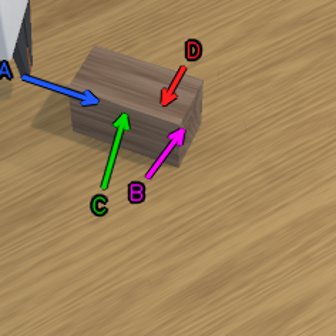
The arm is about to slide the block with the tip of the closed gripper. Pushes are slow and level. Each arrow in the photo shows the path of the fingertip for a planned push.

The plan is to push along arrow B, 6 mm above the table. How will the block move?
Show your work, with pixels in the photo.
The push goes from (148, 176) to (181, 131).
In the photo, it goes mostly up.
The center of mass is at (136, 106). Projected to the push's height, it's at (137, 121).
The push's line passes right of the center of mass.
Pushing up, right of the center of mass, turns it counterclockwise.
Answer: It slides, and turns counterclockwise by about 45° (seen from above).
